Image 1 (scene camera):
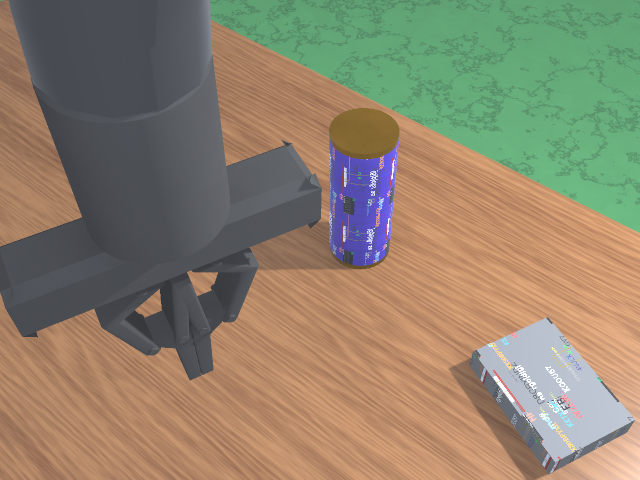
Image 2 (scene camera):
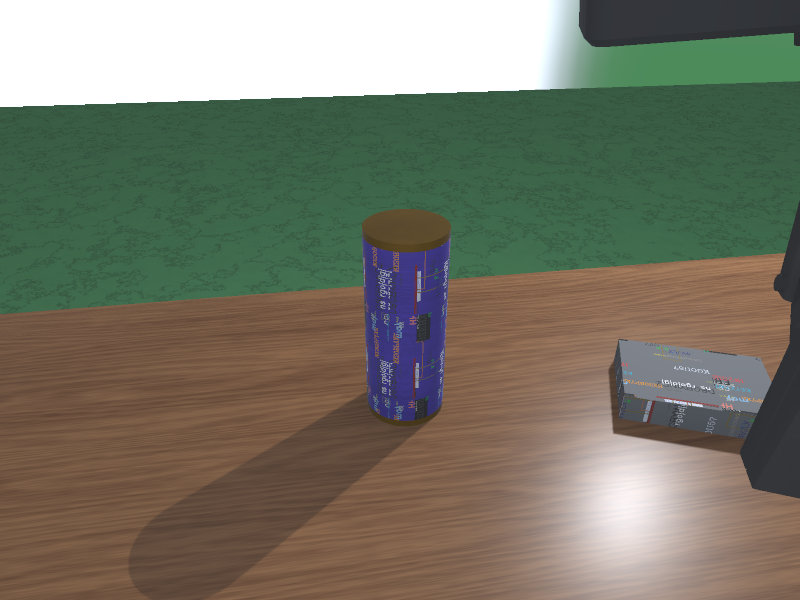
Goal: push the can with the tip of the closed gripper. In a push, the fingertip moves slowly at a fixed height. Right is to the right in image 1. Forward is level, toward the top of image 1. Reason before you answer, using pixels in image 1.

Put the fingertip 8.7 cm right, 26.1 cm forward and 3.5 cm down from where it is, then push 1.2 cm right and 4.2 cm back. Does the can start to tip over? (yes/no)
Center of mass: [361, 193]
Path: [345, 106] to [361, 140]
The push is 11.9 cm up, and the edge of the base is 2.6 cm past the center of mass.
Tipping takes table friction over about 0.2, and most tables have more.
Answer: yes
